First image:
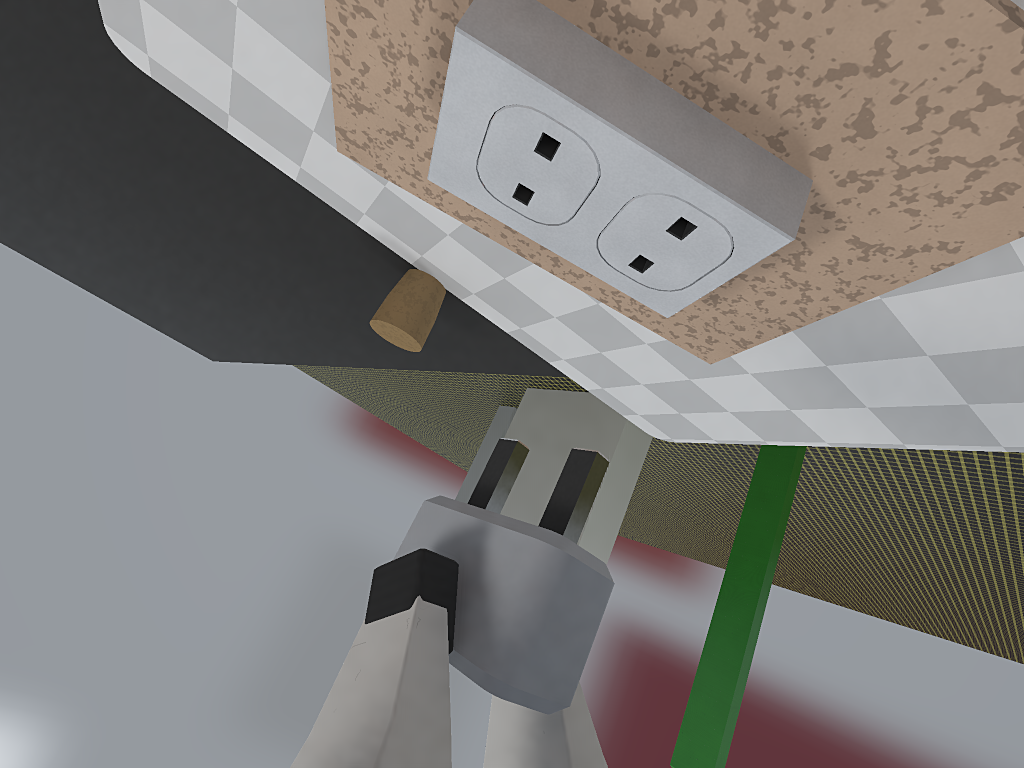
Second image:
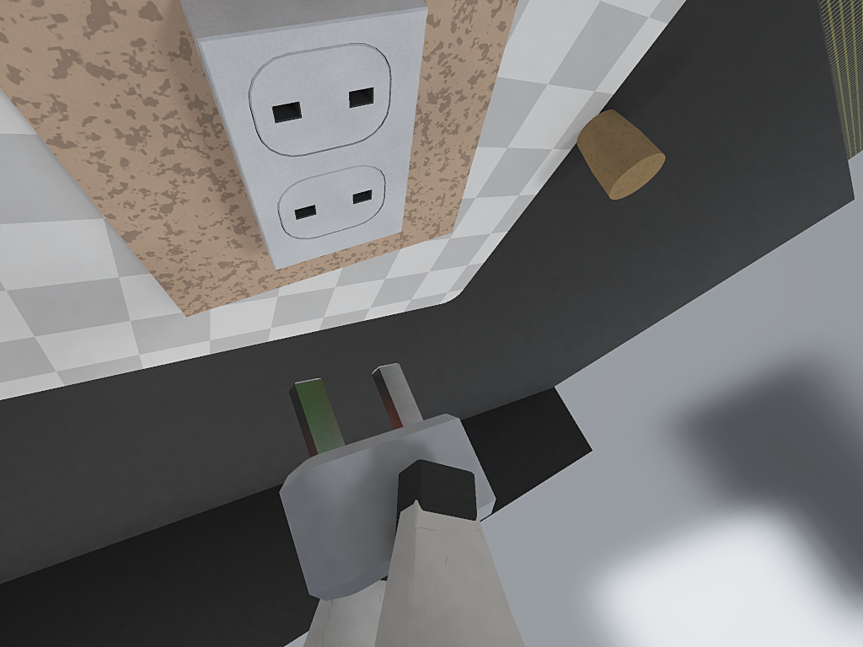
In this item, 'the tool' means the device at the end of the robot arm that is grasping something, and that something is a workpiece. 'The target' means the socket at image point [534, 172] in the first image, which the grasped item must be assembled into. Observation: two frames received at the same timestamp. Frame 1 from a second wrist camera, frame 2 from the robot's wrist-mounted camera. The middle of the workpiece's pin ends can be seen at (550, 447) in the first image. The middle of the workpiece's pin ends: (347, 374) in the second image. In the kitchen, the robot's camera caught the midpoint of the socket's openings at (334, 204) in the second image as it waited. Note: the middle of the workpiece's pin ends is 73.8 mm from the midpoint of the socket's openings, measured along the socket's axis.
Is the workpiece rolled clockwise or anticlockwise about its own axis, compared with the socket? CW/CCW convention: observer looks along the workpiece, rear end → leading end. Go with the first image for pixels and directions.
Clockwise
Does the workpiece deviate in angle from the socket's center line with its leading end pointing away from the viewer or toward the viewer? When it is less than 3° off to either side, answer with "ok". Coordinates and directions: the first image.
ok
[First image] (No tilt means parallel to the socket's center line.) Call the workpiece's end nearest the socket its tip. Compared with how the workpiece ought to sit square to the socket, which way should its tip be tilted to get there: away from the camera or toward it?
Toward it
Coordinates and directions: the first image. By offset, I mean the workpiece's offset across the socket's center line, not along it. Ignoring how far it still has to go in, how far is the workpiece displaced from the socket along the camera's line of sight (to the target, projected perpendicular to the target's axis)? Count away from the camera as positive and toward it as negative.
-19.1 mm
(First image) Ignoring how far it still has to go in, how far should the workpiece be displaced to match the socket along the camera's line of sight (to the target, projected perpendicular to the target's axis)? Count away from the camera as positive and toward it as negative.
+19.1 mm
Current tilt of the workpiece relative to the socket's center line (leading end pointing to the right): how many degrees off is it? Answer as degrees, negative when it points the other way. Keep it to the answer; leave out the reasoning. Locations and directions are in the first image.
1.3
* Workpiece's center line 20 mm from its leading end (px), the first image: (508, 540)
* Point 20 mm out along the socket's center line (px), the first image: (504, 227)
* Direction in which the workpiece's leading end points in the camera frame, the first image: [0.42, -0.84, 0.35]
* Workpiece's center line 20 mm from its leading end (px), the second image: (377, 454)
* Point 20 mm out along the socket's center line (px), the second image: (354, 246)
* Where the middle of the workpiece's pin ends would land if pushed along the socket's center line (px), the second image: (255, 157)
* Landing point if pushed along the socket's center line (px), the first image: (664, 179)
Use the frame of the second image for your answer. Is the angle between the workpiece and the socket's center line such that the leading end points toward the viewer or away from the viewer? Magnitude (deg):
1.2° toward
